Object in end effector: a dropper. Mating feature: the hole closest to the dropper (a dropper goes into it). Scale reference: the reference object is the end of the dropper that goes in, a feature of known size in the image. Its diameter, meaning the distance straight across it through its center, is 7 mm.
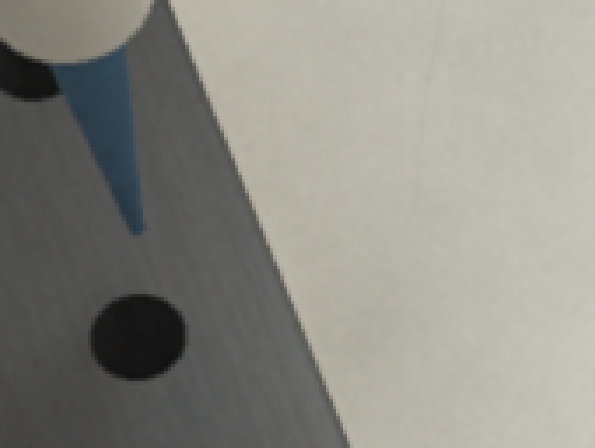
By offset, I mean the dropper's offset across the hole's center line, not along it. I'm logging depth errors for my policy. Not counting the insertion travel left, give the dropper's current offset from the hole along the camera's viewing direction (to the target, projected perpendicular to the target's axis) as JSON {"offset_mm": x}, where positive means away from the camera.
{"offset_mm": 7}
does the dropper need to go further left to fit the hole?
yes
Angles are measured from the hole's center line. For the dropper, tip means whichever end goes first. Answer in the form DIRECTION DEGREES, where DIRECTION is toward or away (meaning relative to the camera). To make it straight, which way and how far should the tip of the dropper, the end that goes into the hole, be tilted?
toward 2
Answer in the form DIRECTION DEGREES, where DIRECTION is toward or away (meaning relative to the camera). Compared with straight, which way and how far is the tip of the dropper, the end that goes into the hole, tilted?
away 2
